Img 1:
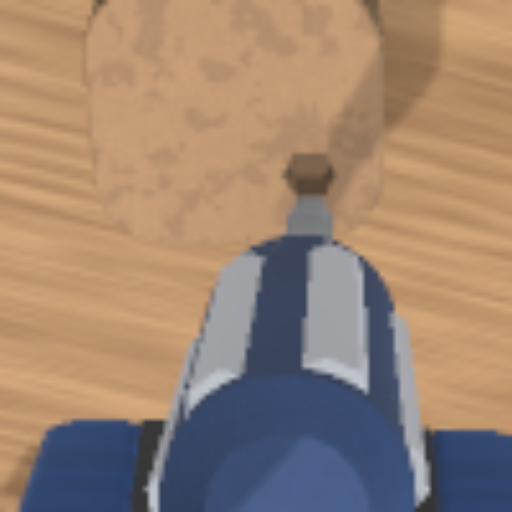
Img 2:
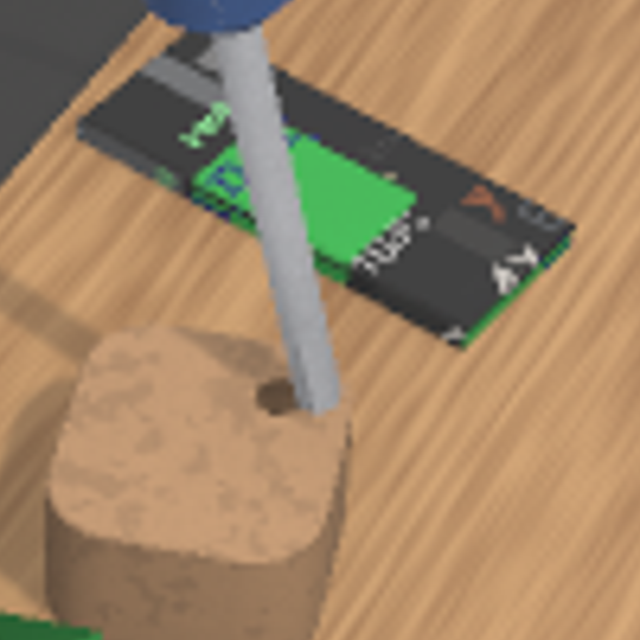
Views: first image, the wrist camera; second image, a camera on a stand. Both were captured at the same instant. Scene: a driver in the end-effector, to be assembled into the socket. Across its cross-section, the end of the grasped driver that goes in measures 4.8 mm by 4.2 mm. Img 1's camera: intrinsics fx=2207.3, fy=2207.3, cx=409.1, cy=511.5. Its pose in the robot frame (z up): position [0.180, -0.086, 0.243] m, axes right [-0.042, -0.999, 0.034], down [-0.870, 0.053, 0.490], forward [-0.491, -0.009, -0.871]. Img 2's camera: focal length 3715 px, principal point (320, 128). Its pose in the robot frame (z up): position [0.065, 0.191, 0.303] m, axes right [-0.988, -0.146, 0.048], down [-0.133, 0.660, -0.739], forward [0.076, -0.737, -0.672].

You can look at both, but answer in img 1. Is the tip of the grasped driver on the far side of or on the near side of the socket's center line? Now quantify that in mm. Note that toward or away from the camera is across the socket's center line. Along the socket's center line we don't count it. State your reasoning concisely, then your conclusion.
Img 1: tip at (309, 215), socket at (309, 175)
Img 2: tip at (320, 400), socket at (278, 396)
Let g be the gap along the axis, d the offset away from img 1's camera, and s the offset to the right in img 1
s ≈ 0.1 mm
In img 1 it looks 4.4 mm out along the axis: 0.35 g + 0.94 d = 4.4
In img 2 it looks -0.1 mm out along the axis: 0.69 g - 0.14 d + 0.71 s = -0.1
Solving: g = 0.7 mm, d = 4.4 mm
=> 4.4 mm to the far side
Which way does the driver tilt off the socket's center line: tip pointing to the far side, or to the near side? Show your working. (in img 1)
Tip at (309, 215)
50 mm back along its center line: (302, 312)
If it were straight, that would be at (306, 425)
The difference has a component of 108.1 px to the near side
At about 10.29 px/mm, that's 108.1 / 10.29 = 10.5 mm
Its rear end leans asin(10.5 / 50) = 12° that way, so its tip points to the far side
=> far side
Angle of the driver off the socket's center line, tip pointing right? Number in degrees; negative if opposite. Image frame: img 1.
+1
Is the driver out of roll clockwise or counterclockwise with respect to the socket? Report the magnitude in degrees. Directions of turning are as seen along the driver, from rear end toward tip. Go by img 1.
Can't tell exactly from this view: probably between 27 degrees clockwise and 2 degrees counterclockwise. I'd look again from closer, or from another side.
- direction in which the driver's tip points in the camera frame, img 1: [-0.03, -0.30, 0.95]
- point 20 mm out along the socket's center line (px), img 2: (286, 261)
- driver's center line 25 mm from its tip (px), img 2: (280, 225)
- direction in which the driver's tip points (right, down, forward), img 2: [0.16, 0.75, 0.64]
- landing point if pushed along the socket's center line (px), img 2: (319, 403)
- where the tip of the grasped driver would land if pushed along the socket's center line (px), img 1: (309, 213)
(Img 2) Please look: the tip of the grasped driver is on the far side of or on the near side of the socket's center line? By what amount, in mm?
0.7 mm to the near side
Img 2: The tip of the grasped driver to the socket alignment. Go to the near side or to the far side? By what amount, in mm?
0.7 mm to the far side
